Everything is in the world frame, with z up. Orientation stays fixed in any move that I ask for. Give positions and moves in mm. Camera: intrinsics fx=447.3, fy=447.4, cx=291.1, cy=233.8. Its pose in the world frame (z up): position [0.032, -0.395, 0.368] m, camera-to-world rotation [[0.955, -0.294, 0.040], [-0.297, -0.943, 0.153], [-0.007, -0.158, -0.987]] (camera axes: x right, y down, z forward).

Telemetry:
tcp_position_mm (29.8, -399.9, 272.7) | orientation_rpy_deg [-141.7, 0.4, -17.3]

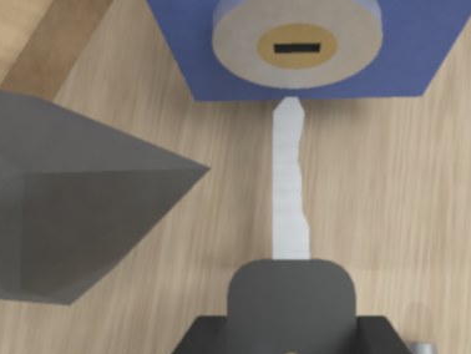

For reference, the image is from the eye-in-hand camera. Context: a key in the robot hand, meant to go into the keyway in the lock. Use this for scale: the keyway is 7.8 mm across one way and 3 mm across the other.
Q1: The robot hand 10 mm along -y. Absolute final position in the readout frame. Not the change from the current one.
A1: (29.8, -409.9, 272.7)
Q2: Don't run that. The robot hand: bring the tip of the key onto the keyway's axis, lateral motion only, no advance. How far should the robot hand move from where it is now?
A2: (1.0, -0.3, 17.9)
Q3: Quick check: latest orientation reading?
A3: [-141.7, 0.4, -17.3]
